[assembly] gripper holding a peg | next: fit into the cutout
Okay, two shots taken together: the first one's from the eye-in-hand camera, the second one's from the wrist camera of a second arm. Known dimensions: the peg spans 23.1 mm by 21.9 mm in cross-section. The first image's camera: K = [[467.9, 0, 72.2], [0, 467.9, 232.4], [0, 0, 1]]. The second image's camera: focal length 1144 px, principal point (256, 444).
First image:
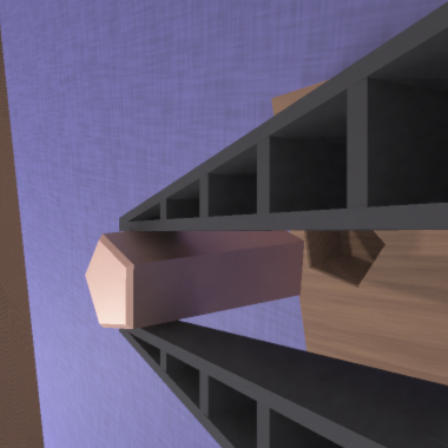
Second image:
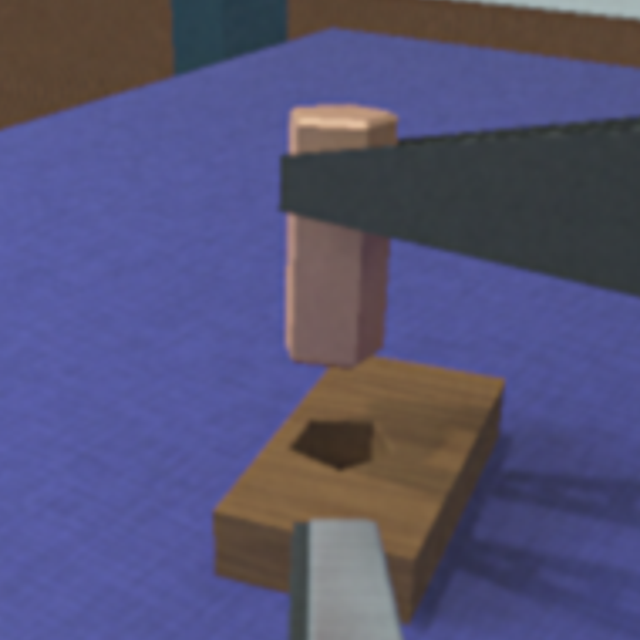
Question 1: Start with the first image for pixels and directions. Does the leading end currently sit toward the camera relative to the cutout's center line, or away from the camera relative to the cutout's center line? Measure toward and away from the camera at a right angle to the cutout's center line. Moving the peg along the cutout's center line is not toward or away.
away
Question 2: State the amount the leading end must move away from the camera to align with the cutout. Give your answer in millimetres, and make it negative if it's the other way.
-3
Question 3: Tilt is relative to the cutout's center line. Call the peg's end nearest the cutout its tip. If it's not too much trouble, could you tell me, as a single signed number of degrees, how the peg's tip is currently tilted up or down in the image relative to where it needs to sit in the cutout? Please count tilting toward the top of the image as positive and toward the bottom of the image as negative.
-6°
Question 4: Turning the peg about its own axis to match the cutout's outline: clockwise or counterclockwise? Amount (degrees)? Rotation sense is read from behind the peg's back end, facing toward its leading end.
clockwise, 27°
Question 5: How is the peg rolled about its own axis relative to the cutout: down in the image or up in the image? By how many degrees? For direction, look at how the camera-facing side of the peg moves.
up, 27°
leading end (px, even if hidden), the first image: (274, 259)
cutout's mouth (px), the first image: (338, 243)
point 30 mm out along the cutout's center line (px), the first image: (265, 266)
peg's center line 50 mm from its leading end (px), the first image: (117, 284)
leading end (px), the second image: (331, 353)
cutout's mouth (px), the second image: (341, 441)
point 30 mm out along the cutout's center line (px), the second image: (345, 326)
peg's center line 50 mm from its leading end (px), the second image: (340, 128)
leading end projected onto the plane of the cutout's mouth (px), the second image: (328, 439)
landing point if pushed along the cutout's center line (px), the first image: (328, 243)
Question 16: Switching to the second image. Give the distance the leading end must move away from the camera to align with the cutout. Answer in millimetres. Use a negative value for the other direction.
-1
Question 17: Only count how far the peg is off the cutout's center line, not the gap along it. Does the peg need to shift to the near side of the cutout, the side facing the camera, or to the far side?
near
